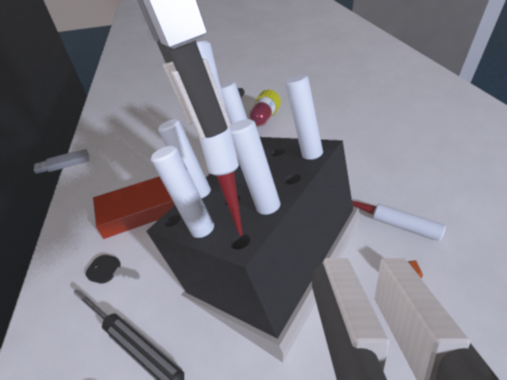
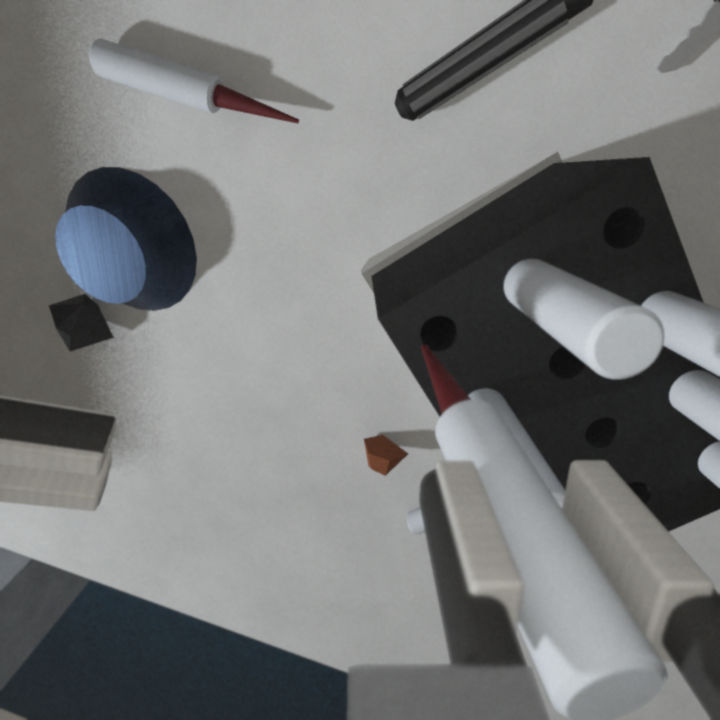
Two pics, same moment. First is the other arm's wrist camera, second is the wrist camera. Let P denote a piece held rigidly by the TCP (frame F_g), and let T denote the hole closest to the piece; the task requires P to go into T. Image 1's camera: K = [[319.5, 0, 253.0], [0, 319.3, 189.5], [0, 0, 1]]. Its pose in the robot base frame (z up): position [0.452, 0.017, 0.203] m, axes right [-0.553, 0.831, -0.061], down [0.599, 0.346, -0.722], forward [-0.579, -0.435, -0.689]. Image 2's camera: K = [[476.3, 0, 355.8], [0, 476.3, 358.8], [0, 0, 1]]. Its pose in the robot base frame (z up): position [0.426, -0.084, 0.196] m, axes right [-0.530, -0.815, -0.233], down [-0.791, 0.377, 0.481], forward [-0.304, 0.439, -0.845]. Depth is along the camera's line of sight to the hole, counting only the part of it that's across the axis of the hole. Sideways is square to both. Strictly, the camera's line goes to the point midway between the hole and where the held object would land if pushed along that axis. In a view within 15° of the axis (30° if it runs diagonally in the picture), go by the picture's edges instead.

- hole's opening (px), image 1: (240,241)
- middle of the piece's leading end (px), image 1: (240,234)
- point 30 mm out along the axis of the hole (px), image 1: (219,194)
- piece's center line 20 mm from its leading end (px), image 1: (231,196)
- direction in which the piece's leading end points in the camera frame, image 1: [0.20, 0.89, 0.40]
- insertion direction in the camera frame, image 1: [0.29, 0.79, 0.54]
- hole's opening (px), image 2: (439,333)
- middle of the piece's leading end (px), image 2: (424,347)
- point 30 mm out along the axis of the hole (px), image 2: (461,376)
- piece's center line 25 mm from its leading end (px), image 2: (453,401)
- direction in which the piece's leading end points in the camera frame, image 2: [-0.13, -0.49, 0.86]
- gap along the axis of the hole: 8 mm
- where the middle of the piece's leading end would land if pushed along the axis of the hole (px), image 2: (420,337)
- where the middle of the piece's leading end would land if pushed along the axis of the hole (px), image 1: (246,246)

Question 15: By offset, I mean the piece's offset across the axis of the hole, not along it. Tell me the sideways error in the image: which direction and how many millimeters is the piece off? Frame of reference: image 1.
Right, 1 mm

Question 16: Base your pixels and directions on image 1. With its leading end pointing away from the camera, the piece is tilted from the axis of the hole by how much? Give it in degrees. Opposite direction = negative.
-8.3

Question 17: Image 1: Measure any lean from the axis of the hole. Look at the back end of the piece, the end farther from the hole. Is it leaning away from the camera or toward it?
Away

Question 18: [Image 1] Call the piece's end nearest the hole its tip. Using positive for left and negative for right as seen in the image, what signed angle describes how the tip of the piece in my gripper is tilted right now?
7.8°

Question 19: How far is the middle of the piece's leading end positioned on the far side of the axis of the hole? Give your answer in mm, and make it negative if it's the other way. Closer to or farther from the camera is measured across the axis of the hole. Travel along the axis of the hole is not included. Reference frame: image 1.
-5

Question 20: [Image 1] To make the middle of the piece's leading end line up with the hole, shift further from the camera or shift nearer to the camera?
further

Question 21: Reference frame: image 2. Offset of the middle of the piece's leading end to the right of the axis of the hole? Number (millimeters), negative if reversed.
-5
